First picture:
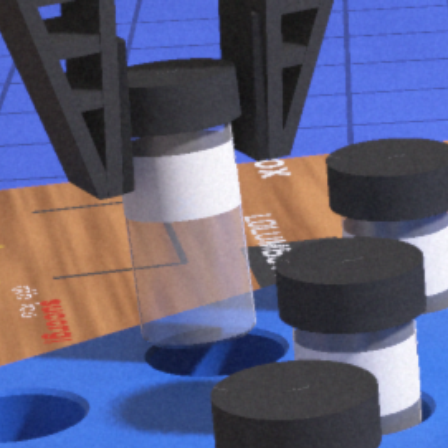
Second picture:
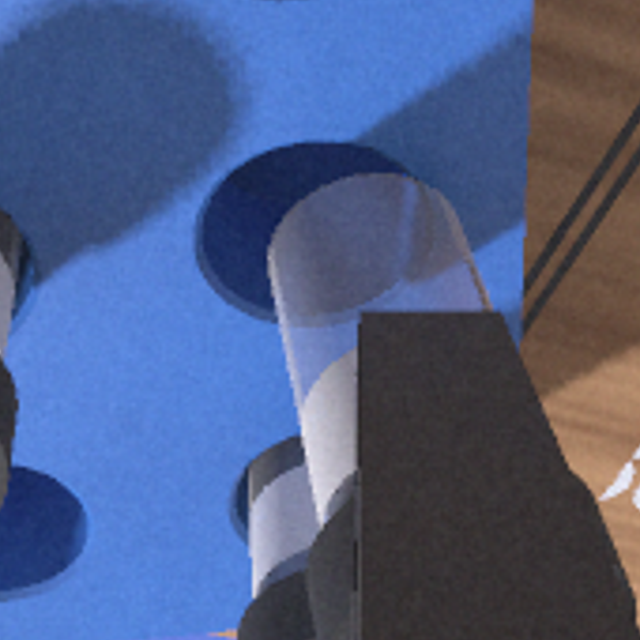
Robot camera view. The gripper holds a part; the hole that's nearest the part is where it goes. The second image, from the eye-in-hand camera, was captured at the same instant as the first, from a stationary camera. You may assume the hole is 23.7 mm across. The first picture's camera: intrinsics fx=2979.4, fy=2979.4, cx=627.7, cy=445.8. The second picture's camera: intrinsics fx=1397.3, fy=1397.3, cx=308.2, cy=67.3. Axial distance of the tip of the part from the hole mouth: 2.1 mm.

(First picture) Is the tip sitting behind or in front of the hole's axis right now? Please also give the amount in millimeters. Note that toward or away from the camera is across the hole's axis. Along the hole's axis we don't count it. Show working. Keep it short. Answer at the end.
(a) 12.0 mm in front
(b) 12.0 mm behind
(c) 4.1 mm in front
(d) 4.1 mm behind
The first picture: tip at (200, 333), hole at (217, 351)
The second picture: tip at (363, 246), hole at (314, 237)
Let g be the gap along the axis, d the offset away from the first picture's camera, and s the offset to the right in the first picture
s ≈ -2.7 mm
In the first picture it looks 3.4 mm out along the axis: 0.94 g + 0.34 d = 3.4
In the second picture it looks 4.9 mm across the axis (right is positive): 0.82 d - 0.58 s = 4.9
Solving: g = 2.1 mm, d = 4.1 mm
So: d

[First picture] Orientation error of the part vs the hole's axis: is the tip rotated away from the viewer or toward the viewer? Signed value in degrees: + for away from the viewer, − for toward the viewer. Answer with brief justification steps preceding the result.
Tip at (200, 333)
30 mm back along its center line: (177, 169)
If it were straight, that would be at (184, 171)
The difference has a component of 3.6 px away from the viewer
At about 1.62 px/mm, that's 3.6 / 1.62 = 2.2 mm
Its rear end leans asin(2.2 / 30) = 4° that way, so its tip points toward the viewer
So: -4

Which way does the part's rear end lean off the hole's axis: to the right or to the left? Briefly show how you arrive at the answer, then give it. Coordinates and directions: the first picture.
Tip at (200, 333)
30 mm back along its center line: (177, 169)
If it were straight, that would be at (184, 171)
The difference has a component of 7.1 px to the left
At about 5.79 px/mm, that's 7.1 / 5.79 = 1.2 mm
Its rear end leans asin(1.2 / 30) = 2° that way, so its tip points to the right
So: Left
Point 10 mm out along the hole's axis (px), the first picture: (212, 297)
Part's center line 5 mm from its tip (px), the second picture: (373, 278)
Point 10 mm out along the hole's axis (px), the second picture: (322, 302)
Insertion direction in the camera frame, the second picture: [-0.07, -0.54, 0.84]
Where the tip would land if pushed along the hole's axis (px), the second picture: (361, 233)
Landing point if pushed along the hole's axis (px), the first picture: (201, 344)
